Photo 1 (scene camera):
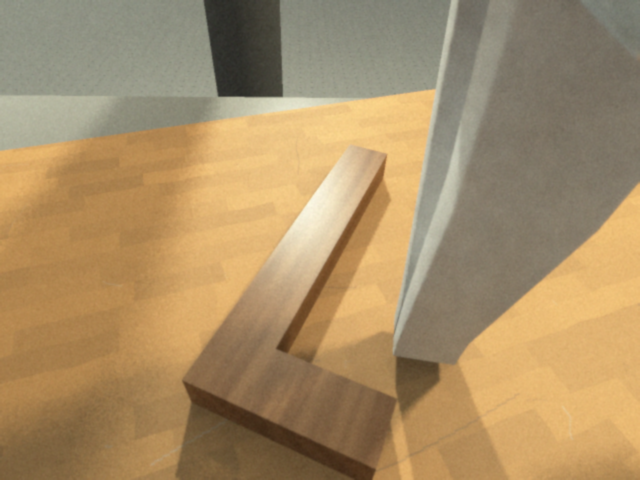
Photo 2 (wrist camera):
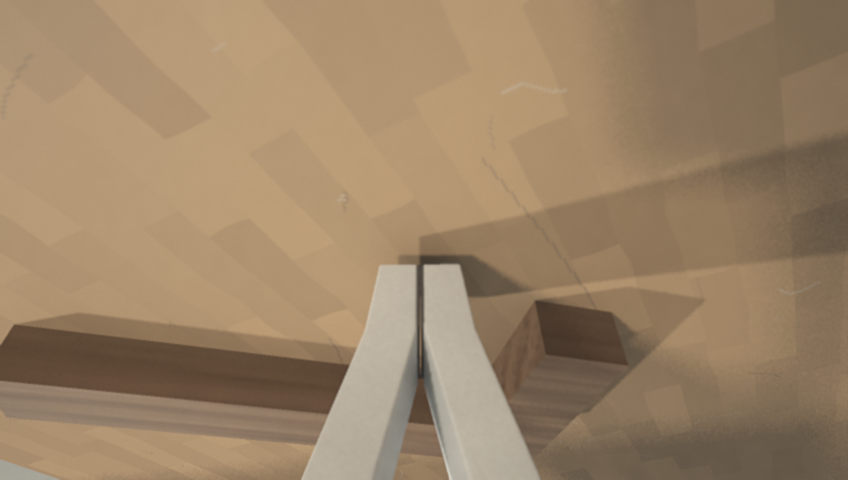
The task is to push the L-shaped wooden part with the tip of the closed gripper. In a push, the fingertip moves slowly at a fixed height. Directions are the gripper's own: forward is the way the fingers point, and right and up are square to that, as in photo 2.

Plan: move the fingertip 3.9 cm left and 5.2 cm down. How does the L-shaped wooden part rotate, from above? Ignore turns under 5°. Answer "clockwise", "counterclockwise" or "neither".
counterclockwise
